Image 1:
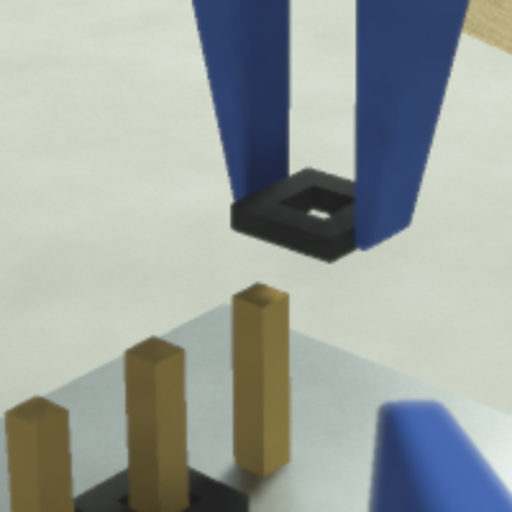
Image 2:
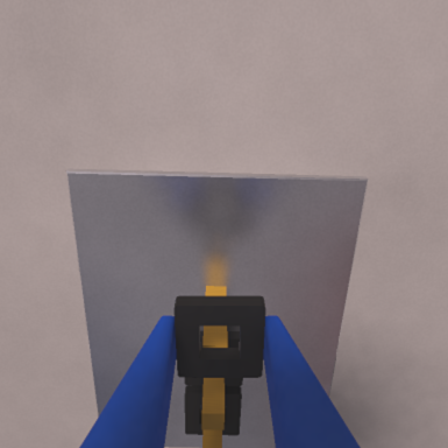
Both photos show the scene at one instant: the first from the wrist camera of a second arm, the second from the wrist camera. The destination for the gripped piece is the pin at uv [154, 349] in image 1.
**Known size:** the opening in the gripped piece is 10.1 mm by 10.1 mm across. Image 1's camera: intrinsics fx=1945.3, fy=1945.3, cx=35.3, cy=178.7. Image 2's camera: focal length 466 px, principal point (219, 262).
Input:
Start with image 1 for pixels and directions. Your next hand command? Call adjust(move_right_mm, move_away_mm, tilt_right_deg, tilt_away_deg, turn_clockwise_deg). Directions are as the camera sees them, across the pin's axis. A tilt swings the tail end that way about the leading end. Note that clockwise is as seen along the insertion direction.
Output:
adjust(-27.5, -29.3, 0, 0, 2)
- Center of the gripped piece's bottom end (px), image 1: (318, 226)
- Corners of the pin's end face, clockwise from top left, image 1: (123, 350), (153, 335), (184, 348), (154, 364)
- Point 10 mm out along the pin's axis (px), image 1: (152, 294)
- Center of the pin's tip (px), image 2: (213, 421)
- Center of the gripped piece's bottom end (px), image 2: (219, 331)
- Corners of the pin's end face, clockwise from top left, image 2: (202, 413), (224, 413), (223, 430), (201, 429)
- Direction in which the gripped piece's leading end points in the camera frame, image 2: [0.00, -0.45, 0.89]
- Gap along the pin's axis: 8 mm
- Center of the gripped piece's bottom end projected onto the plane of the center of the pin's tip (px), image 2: (219, 314)
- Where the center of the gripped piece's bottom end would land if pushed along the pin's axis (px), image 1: (318, 268)
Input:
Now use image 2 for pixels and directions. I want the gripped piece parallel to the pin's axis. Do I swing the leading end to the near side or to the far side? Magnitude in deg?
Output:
Near side, 0.5°
